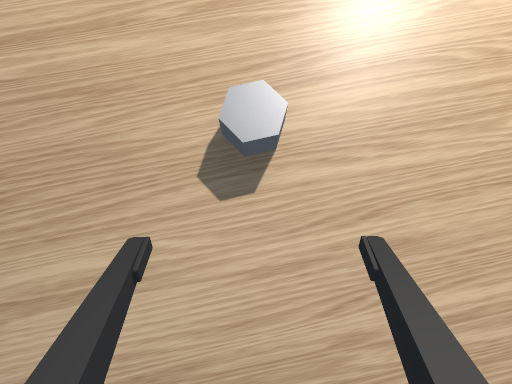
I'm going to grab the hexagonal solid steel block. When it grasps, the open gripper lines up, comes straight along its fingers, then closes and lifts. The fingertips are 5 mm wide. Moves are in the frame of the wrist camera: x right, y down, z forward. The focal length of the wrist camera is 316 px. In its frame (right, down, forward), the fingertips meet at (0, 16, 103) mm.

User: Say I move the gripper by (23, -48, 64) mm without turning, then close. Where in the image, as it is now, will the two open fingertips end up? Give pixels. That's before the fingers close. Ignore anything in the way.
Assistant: (234, 132) and (362, 132)

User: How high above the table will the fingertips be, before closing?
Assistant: 6 mm

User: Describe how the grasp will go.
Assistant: A finger hits the hexagonal solid steel block on the way in.

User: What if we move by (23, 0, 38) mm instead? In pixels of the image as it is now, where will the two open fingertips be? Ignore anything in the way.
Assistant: (231, 228) and (383, 227)

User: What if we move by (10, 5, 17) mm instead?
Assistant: (193, 247) and (371, 246)

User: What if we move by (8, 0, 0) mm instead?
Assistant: (176, 241) and (384, 240)

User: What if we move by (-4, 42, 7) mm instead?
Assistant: (146, 358) and (341, 357)
